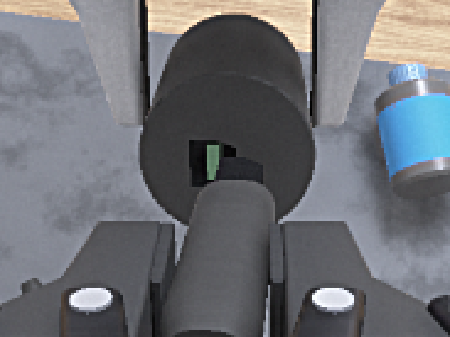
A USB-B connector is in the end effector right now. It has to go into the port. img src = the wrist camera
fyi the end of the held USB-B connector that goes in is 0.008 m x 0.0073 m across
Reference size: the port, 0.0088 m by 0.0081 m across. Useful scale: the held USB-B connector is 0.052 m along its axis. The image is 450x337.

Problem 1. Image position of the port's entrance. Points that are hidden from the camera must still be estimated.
[212, 164]
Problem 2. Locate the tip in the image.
[242, 179]
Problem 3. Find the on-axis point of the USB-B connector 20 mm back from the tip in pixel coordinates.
[231, 232]
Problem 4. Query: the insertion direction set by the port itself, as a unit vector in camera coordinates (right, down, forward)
[0.00, -0.40, 0.92]
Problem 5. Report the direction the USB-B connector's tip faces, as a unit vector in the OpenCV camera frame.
[0.06, -0.40, 0.92]
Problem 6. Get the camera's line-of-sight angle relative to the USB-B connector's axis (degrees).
24.0
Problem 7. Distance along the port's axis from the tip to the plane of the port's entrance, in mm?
4.8 mm
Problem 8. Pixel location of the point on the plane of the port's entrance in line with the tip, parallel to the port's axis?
[242, 168]
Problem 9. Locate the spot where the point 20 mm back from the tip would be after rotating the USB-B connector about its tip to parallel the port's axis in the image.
[239, 232]
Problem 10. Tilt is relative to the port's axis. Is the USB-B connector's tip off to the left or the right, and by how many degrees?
The right, 3.6°
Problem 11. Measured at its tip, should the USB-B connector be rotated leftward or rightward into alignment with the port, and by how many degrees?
Leftward, 3.6°
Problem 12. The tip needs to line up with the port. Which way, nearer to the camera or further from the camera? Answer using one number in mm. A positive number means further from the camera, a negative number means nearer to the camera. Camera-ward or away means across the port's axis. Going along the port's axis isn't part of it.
-0.3
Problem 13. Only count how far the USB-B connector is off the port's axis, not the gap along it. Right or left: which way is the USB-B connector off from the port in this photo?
It's off to the right.
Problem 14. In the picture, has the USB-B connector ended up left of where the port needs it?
No
